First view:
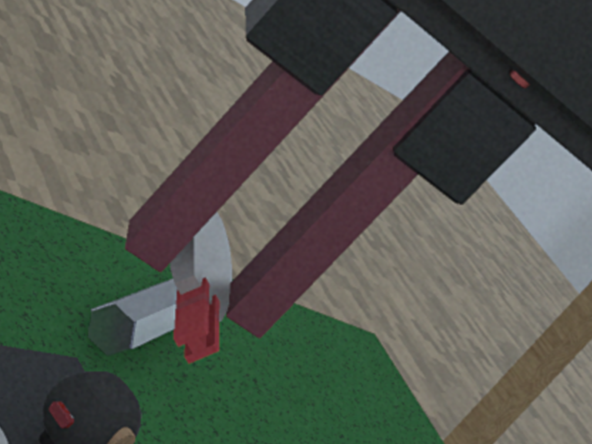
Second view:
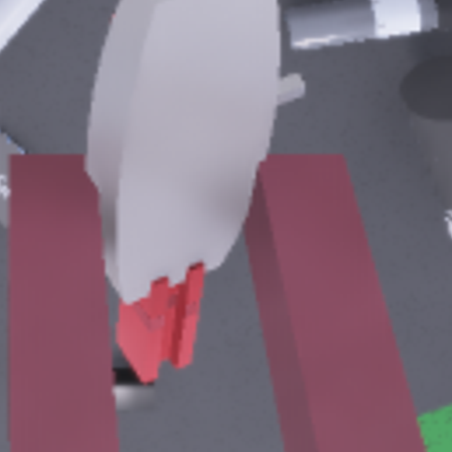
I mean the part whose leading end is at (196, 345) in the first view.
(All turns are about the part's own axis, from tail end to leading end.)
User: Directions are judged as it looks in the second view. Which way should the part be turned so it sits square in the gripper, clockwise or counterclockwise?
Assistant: clockwise
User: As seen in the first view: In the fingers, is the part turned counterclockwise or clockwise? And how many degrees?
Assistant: clockwise, 25 degrees
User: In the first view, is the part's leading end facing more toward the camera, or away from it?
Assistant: toward
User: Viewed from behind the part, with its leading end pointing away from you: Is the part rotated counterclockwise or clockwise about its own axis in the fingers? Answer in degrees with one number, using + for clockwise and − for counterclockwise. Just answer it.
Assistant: -25
